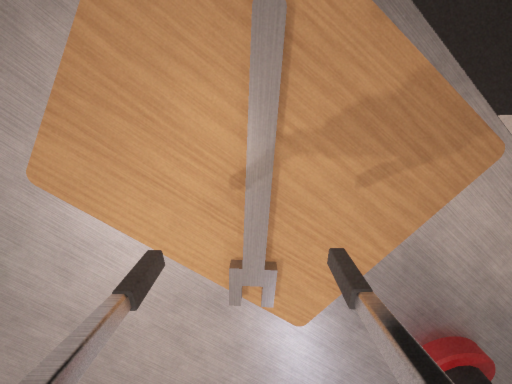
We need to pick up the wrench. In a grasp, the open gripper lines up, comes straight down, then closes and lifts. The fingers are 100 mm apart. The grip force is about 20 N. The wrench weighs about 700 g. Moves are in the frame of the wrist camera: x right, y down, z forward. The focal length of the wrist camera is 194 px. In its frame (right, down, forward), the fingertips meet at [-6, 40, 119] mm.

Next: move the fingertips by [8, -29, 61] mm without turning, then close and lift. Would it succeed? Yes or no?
Yes

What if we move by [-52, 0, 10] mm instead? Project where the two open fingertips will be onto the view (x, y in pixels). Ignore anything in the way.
[93, 252] and [243, 251]

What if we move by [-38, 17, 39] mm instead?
[140, 262] and [262, 260]
